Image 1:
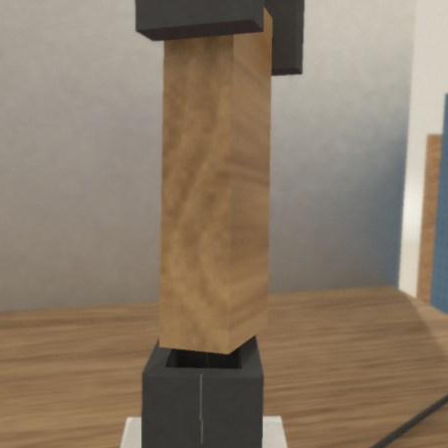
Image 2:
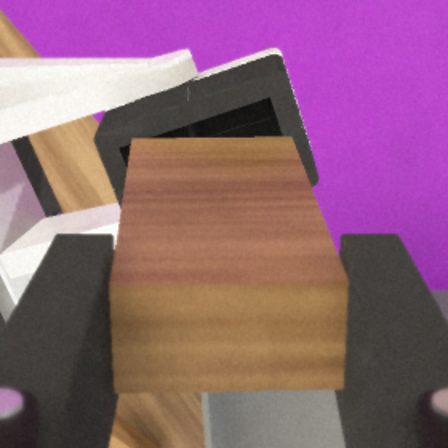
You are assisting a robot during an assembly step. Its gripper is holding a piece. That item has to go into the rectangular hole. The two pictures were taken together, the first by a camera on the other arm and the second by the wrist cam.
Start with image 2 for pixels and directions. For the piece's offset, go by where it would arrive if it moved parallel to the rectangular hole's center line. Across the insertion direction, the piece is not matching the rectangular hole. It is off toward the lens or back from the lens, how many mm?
Back from the lens, 2.3 mm.

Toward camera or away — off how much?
2.3 mm away from the camera.

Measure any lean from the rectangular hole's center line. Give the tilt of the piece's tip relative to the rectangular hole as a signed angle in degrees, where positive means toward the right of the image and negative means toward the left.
-2°

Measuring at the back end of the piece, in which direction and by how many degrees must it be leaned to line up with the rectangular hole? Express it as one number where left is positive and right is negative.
+2°

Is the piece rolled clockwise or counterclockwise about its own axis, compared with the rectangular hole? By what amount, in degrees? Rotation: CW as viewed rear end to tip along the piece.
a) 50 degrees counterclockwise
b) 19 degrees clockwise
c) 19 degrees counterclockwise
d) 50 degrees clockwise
b

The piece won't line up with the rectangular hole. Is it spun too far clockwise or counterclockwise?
It's spun 19° too far clockwise.

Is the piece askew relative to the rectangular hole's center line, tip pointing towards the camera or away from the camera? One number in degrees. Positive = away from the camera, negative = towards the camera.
1

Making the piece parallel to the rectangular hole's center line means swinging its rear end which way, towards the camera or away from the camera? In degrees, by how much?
away, 1 degree
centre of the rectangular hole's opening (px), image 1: (206, 346)
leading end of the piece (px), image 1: (218, 335)
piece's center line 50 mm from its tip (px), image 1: (222, 101)
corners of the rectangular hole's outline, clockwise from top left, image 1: (178, 329), (238, 330), (241, 369), (164, 367)
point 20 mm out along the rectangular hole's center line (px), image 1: (207, 253)
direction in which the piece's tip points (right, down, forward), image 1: [-0.02, 1.00, 0.00]
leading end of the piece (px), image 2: (212, 176)
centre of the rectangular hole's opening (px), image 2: (207, 160)
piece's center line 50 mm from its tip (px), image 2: (222, 274)
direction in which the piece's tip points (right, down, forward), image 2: [-0.04, -0.40, 0.91]
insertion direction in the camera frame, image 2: [0.00, -0.42, 0.91]
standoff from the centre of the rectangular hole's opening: 2.4 mm
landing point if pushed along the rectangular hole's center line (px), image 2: (212, 172)
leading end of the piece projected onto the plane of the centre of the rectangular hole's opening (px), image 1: (218, 346)
